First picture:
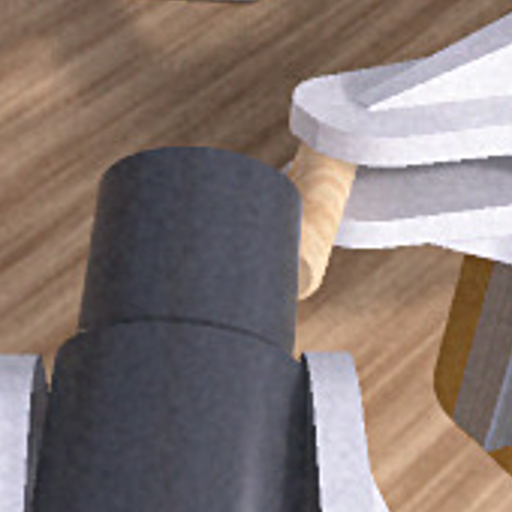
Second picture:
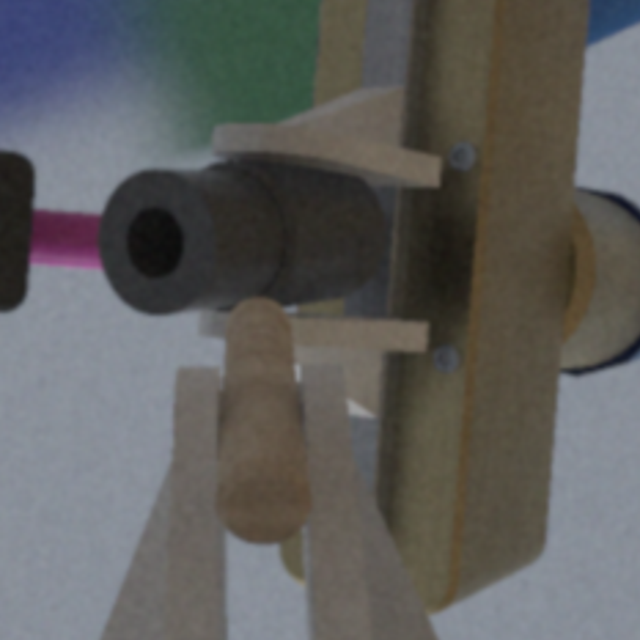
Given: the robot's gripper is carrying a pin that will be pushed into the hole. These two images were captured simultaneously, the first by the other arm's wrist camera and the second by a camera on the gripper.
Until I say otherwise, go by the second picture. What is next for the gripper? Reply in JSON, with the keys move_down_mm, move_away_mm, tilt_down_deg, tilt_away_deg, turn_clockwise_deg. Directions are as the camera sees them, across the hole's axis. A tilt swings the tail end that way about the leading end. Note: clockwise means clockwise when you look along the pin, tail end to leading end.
{"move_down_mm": -11.8, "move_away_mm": 15.4, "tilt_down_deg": -15, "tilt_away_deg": 31, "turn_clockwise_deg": 0}
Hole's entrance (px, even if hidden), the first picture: x=199, y=201
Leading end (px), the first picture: x=285, y=274
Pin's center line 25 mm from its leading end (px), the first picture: x=321, y=175
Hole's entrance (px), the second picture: x=154, y=242
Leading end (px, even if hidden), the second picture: x=258, y=326
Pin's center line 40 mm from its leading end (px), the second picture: x=262, y=467
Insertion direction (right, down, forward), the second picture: [0.55, -0.07, 0.83]
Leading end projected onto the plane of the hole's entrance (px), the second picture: x=266, y=325
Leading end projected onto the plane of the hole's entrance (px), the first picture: x=284, y=289
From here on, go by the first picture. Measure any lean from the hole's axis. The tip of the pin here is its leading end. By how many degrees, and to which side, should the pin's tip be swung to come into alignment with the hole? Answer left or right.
10 degrees, right
